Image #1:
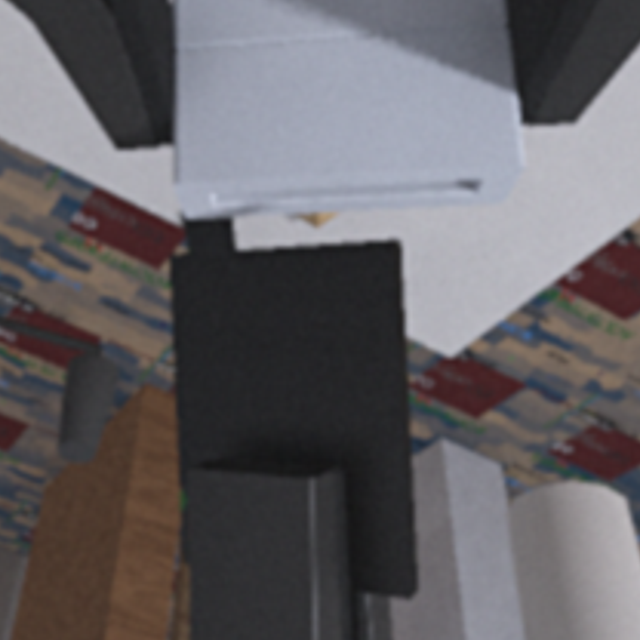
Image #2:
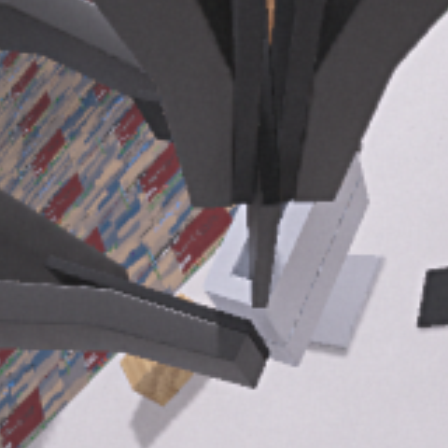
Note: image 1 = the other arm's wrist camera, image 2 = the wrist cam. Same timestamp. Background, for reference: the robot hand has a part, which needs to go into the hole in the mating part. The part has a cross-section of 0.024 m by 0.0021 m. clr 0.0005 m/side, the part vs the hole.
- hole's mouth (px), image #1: (343, 193)
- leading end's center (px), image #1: (277, 246)
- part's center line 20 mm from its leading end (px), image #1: (287, 453)
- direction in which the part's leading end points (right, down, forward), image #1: [-0.05, -1.00, 0.01]
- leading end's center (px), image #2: (254, 224)
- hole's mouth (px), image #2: (277, 201)
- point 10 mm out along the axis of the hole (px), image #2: (261, 164)
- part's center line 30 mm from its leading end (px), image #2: (263, 107)
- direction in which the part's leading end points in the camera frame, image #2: [0.12, 0.31, 0.94]
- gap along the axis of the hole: 5.0 mm
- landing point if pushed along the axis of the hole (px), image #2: (262, 241)
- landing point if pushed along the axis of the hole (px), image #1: (275, 198)
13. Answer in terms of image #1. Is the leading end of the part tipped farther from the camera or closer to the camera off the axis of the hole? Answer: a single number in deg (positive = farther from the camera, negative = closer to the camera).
-15.8
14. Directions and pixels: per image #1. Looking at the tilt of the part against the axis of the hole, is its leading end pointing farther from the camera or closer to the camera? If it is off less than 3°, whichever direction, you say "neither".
closer
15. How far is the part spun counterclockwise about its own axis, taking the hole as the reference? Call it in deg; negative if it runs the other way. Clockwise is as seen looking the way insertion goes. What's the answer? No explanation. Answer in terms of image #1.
26.2
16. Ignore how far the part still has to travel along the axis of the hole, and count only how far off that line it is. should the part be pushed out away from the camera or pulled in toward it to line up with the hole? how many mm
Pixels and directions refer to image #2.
pushed out away from the camera, 5.0 mm
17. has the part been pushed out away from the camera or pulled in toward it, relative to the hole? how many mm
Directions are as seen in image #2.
pulled in toward the camera, 5.0 mm
